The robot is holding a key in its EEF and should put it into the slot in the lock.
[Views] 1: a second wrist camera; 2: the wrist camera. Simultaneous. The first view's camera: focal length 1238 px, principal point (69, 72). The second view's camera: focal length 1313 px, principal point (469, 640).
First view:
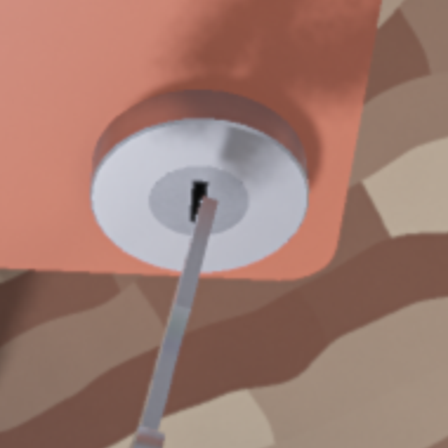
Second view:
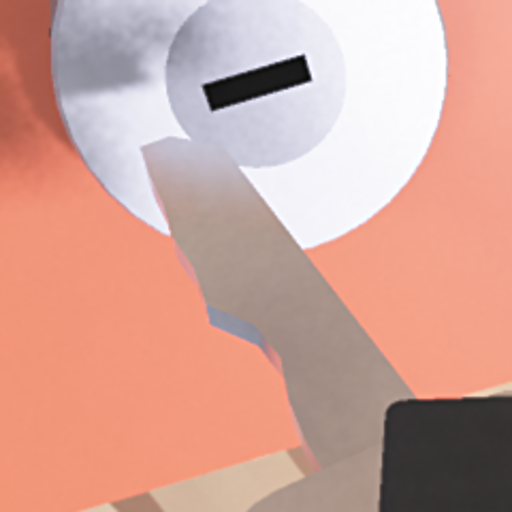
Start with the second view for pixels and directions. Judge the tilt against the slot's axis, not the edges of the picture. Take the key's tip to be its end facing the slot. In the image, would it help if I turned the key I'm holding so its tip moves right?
Yes

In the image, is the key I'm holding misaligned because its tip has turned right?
No

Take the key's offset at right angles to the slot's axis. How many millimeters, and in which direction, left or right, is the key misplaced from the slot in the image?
8.4 mm, left

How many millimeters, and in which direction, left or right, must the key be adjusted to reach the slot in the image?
8.4 mm, right

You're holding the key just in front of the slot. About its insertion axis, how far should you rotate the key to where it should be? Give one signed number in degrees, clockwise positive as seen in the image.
-8.3°

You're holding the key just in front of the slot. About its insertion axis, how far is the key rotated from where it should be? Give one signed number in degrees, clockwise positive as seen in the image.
+8.3°

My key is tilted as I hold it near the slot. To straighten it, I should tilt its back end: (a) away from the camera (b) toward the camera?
b

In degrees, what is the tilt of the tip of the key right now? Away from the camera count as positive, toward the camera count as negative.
-11.2°

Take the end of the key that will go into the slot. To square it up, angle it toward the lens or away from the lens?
Away from the lens
